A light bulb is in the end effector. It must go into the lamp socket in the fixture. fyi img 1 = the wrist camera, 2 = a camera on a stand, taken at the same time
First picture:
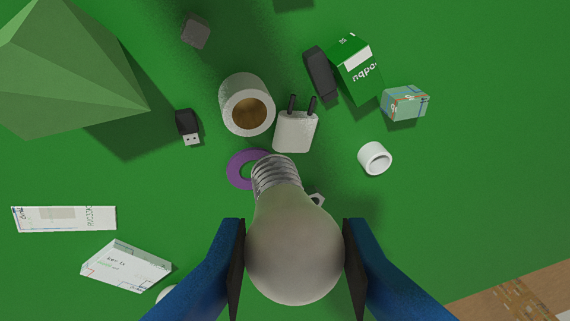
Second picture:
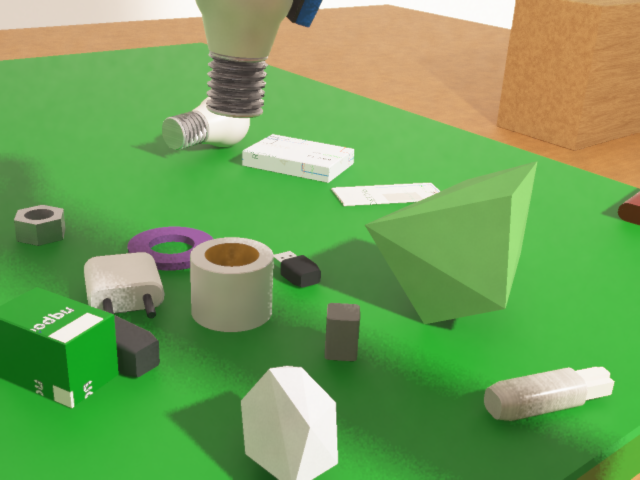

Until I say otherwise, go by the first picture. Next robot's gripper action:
Tilt the light bulb's back end 4 degrees right, pivoting on its leading end. Move the light bulb 0.9 mm left and 2.7 mm away from the camera. Then slide it straight in.
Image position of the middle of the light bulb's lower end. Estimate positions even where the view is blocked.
[273, 170]
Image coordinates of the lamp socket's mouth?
[249, 114]
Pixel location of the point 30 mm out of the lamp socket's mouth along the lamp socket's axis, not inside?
[257, 135]
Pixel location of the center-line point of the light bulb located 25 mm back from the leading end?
[281, 202]
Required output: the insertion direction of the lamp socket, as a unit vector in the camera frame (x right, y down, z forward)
[-0.27, -0.59, 0.76]
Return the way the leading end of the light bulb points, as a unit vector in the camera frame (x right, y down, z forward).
[-0.20, -0.60, 0.78]
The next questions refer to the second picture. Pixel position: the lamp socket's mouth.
[232, 254]
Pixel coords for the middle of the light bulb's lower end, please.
[234, 111]
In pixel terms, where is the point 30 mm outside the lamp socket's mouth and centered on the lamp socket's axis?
[232, 196]
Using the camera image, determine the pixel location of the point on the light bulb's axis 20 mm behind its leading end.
[237, 65]
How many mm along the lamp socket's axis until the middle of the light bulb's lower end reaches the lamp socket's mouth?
71.5 mm
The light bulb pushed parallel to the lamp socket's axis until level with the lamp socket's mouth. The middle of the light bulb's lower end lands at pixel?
[234, 256]
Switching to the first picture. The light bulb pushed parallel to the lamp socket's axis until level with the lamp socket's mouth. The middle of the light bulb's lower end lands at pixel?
[249, 110]
